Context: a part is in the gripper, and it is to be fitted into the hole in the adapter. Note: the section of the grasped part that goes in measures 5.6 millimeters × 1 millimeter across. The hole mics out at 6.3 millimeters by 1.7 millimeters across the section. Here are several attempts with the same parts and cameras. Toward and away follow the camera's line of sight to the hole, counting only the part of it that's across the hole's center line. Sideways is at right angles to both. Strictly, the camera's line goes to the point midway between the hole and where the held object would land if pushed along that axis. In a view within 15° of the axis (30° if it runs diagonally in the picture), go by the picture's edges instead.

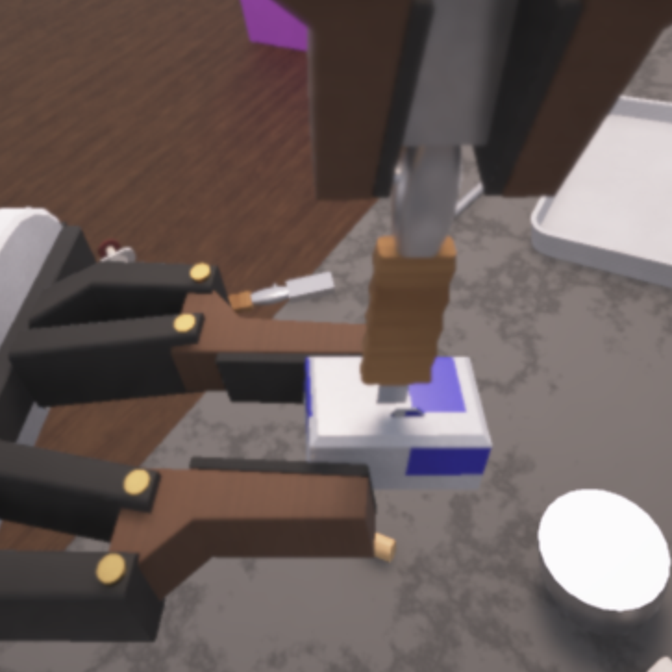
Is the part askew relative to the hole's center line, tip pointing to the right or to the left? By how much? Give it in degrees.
0°
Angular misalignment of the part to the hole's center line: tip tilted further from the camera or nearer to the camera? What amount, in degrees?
0°
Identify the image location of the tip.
[390, 401]
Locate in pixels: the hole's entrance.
[407, 412]
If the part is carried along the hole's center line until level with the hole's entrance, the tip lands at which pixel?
[389, 409]
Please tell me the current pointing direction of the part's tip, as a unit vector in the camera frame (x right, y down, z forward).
[-0.01, 0.79, 0.61]

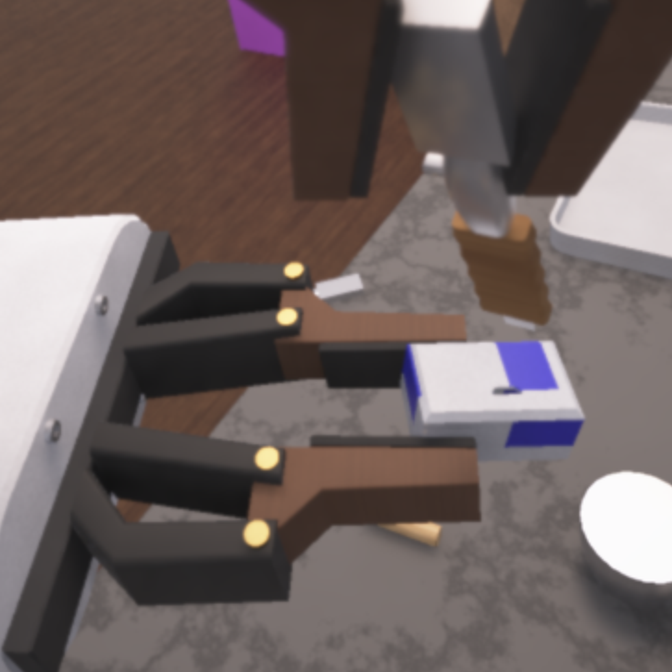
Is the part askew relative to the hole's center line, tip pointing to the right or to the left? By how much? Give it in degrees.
right, 12°
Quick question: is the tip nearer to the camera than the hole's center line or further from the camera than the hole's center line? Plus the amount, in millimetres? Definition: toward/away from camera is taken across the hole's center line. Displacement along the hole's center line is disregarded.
further, 1.6 mm
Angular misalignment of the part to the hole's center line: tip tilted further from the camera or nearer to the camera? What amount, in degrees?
further, 23°
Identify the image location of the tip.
[520, 324]
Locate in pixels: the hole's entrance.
[506, 390]
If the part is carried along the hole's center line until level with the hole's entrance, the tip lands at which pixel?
[503, 382]
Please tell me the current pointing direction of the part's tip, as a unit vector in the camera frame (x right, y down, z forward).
[0.36, 0.57, 0.74]

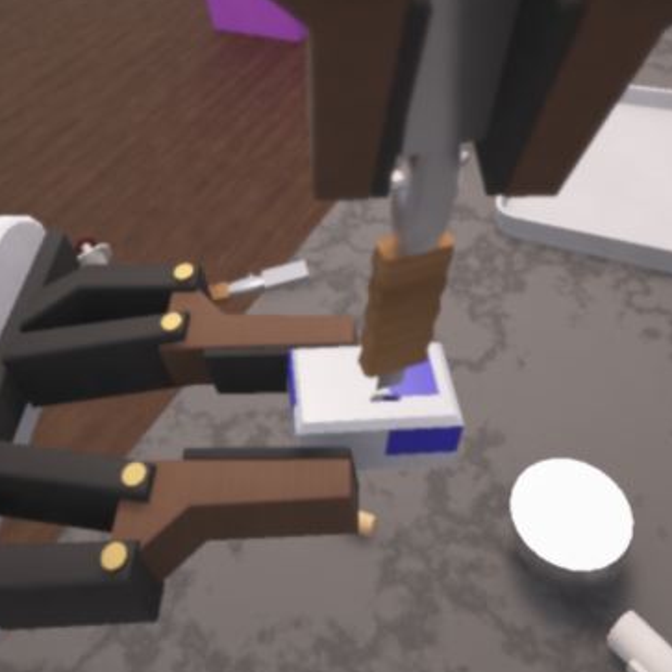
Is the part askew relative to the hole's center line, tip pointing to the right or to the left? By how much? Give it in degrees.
left, 1°
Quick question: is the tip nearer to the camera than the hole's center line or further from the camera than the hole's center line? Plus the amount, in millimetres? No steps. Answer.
nearer, 3.5 mm
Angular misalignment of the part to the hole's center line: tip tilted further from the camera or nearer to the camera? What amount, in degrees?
further, 2°
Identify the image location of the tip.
[387, 385]
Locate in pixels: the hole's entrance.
[385, 397]
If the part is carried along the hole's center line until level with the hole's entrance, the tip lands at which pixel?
[383, 412]
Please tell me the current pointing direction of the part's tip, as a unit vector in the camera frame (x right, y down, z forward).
[-0.01, 0.76, 0.66]

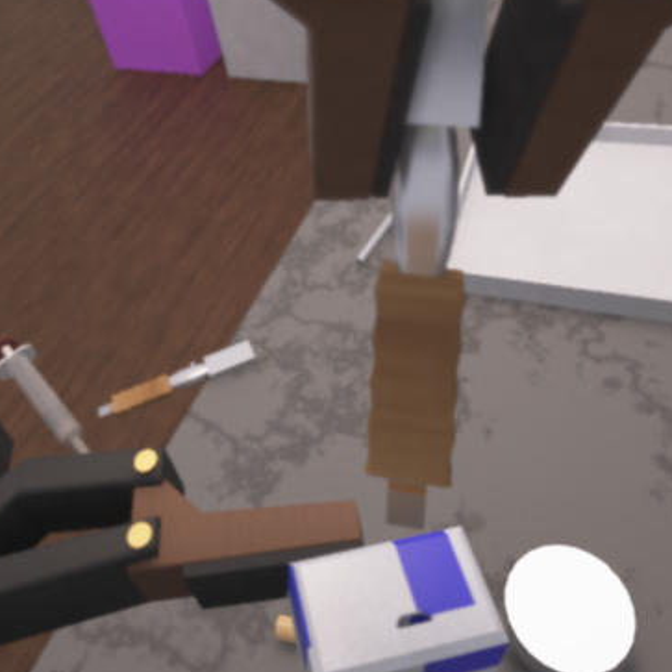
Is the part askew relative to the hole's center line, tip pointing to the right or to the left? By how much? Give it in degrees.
right, 8°
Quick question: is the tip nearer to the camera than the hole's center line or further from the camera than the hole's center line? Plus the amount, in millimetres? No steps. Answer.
further, 1.5 mm
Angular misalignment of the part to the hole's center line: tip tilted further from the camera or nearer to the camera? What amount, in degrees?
nearer, 26°
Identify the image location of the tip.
[404, 525]
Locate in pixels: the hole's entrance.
[413, 618]
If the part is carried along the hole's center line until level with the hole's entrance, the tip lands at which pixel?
[389, 599]
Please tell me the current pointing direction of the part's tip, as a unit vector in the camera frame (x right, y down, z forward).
[-0.03, 0.99, 0.16]

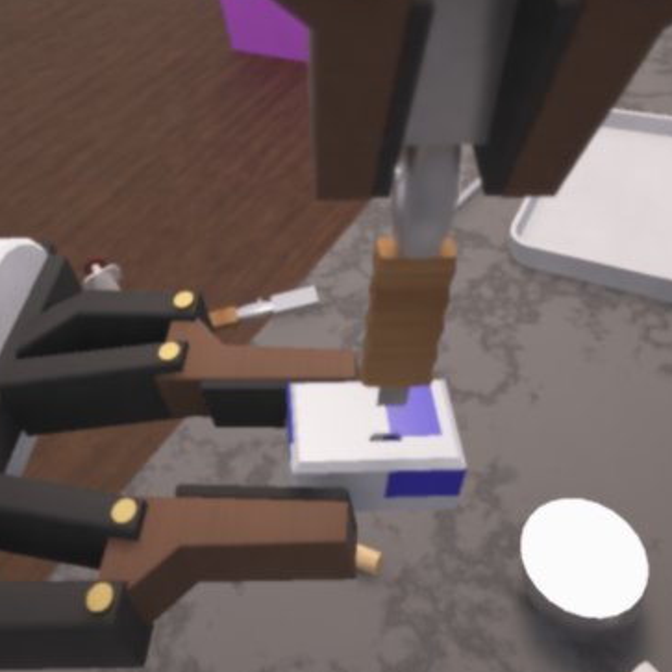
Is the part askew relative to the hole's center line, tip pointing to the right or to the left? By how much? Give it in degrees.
0°
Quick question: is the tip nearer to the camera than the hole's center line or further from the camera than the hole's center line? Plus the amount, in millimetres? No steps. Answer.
0.0 mm
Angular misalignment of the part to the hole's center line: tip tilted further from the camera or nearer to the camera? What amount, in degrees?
0°
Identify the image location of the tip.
[390, 404]
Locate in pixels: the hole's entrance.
[385, 436]
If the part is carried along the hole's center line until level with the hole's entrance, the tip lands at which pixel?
[385, 436]
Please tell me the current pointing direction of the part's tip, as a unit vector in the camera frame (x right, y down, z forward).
[-0.01, 0.80, 0.60]

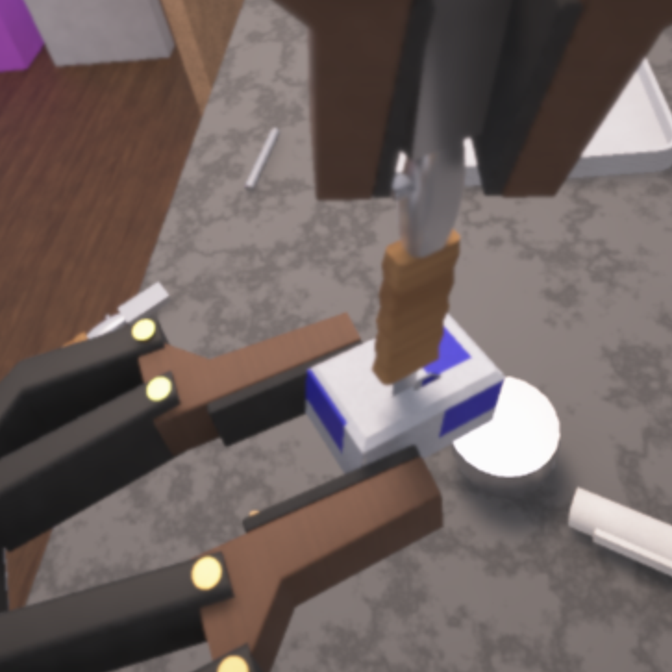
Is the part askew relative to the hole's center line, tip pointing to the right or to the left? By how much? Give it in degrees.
0°
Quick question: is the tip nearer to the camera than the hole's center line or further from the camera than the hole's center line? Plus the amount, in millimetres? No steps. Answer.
nearer, 3.4 mm
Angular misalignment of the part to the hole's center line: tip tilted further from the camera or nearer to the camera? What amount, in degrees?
further, 2°
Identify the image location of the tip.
[401, 389]
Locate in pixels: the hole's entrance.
[426, 380]
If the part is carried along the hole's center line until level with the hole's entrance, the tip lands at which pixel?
[401, 390]
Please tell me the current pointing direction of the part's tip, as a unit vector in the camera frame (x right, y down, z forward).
[0.03, 0.77, 0.64]

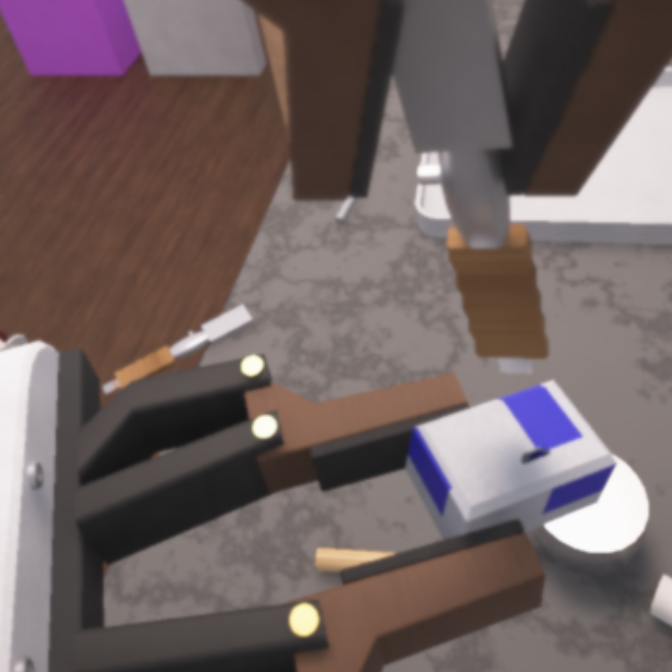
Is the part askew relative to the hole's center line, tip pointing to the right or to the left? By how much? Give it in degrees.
right, 14°
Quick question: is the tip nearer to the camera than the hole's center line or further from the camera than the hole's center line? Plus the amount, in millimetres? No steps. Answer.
further, 5.9 mm
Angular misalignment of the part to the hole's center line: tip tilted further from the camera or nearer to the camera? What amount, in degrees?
further, 14°
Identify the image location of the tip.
[517, 370]
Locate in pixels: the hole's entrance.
[535, 454]
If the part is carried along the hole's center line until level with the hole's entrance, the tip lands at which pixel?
[503, 413]
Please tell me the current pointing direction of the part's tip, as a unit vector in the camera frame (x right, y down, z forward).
[0.32, 0.70, 0.64]

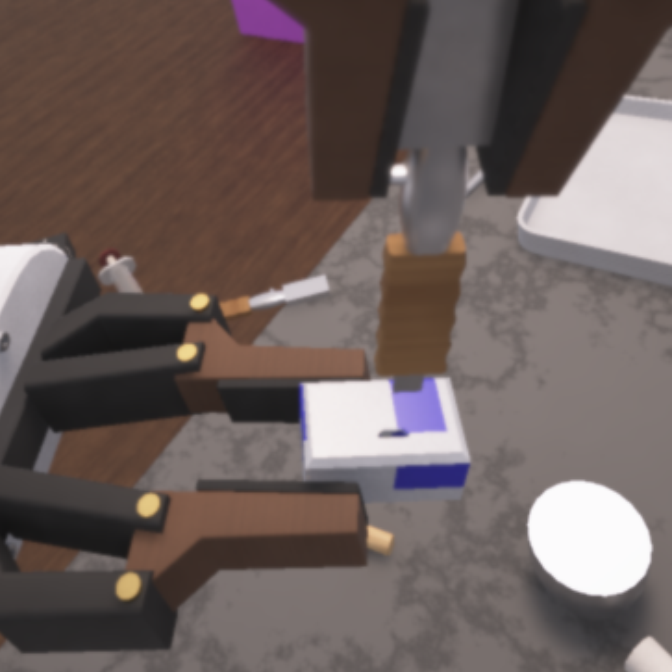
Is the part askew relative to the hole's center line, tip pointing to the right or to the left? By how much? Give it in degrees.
right, 1°
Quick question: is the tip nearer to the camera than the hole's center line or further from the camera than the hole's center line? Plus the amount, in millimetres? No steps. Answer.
nearer, 1.6 mm
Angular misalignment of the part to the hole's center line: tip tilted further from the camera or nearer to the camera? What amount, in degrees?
further, 2°
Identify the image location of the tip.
[406, 390]
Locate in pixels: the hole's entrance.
[393, 433]
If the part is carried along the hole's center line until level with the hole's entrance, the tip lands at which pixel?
[398, 441]
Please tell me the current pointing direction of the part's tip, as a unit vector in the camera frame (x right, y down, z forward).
[0.04, 0.77, 0.64]
